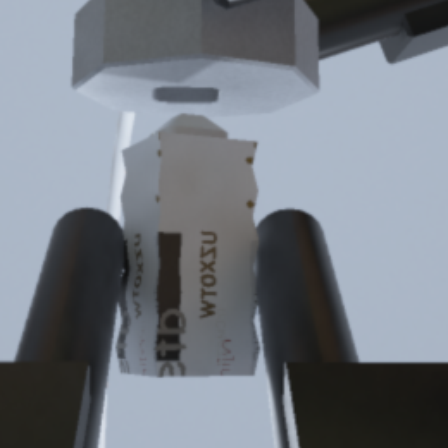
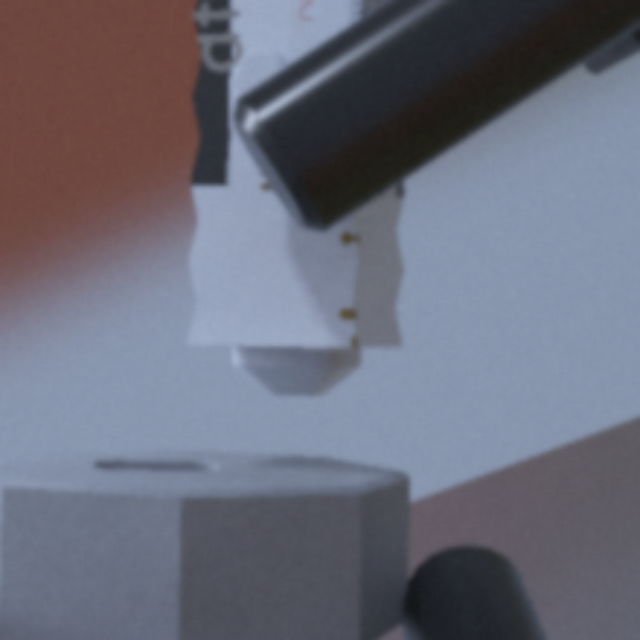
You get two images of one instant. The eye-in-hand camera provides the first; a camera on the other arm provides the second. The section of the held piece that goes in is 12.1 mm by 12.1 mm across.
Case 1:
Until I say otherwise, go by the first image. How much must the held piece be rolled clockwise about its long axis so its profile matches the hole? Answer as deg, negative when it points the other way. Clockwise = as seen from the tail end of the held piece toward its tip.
-22
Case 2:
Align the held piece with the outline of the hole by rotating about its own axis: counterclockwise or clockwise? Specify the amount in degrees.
Counterclockwise, 22 degrees
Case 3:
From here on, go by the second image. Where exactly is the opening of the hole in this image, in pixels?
[156, 464]
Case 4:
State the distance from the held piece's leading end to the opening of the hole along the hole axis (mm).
8.0 mm
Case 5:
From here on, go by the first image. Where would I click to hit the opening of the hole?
[186, 95]
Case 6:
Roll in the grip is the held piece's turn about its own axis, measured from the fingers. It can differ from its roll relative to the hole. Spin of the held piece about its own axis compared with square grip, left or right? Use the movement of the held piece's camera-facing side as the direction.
Right
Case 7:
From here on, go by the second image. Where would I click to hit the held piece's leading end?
[297, 394]
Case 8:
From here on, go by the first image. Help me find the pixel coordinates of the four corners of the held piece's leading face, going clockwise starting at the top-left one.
[170, 118], [181, 113], [206, 115], [195, 121]
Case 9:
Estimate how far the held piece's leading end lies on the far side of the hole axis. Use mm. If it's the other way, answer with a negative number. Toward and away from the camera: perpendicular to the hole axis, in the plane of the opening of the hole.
-15.3
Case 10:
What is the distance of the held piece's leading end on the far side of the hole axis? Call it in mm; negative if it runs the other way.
-15.3
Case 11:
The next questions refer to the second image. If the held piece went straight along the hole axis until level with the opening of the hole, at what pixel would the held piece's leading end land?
[296, 467]
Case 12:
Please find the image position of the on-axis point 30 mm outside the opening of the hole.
[162, 191]
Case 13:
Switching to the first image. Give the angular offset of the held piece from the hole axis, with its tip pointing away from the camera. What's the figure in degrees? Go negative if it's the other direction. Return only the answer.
0
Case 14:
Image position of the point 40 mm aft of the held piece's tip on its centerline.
[186, 343]
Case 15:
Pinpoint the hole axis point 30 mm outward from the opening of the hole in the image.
[184, 245]
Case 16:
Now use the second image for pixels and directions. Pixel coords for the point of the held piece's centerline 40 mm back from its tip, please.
[303, 32]
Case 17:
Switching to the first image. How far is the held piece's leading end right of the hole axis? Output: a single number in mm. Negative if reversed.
0.4
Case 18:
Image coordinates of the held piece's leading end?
[188, 117]
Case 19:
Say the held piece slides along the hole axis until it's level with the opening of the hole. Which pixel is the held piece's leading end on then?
[188, 75]
